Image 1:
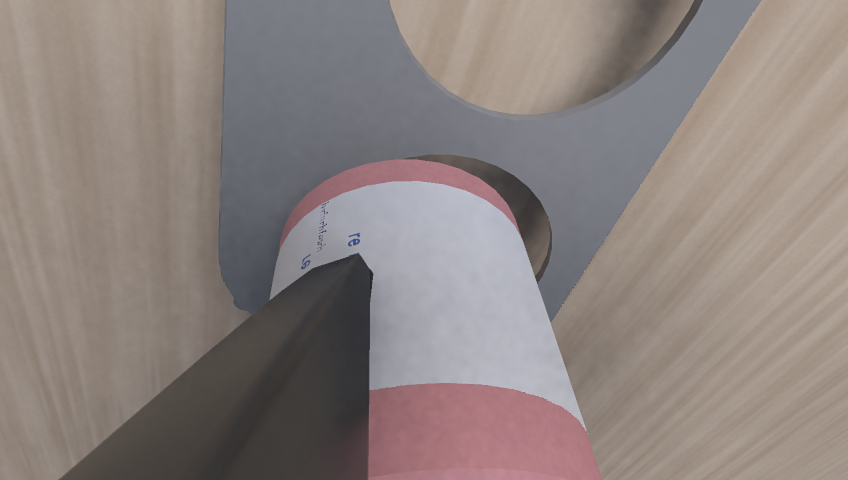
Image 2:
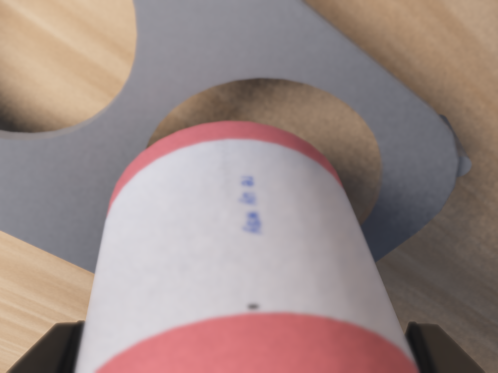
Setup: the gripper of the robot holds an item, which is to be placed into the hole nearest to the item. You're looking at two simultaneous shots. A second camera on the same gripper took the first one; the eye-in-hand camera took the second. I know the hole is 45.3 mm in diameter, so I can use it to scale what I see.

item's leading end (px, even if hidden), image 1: [401, 251]
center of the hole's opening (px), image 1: [437, 254]
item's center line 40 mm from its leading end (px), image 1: [417, 462]
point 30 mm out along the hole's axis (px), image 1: [441, 381]
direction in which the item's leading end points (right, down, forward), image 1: [-0.09, -0.68, 0.73]
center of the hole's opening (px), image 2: [261, 186]
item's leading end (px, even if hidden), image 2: [228, 218]
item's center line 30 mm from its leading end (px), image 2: [241, 350]
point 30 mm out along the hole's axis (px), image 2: [265, 317]
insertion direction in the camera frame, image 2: [0.00, -0.63, 0.78]
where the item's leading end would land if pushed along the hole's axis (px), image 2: [229, 206]
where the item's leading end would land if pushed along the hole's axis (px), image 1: [401, 239]
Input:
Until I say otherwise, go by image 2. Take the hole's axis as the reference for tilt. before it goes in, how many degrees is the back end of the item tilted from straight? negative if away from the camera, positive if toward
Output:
+3.2°
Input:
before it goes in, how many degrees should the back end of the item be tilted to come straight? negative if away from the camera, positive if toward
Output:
-3.2°
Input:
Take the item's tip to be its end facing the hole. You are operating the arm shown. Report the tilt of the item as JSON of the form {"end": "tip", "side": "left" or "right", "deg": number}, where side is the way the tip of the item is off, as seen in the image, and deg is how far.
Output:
{"end": "tip", "side": "left", "deg": 5.4}
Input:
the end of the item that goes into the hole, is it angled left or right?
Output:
left
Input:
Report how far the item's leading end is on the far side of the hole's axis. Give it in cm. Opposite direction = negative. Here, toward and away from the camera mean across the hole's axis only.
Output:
+0.51
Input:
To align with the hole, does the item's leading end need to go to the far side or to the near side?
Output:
near side
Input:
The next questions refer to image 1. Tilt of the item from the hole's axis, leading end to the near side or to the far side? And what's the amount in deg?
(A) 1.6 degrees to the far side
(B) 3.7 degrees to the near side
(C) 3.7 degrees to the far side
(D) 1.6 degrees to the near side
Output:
B
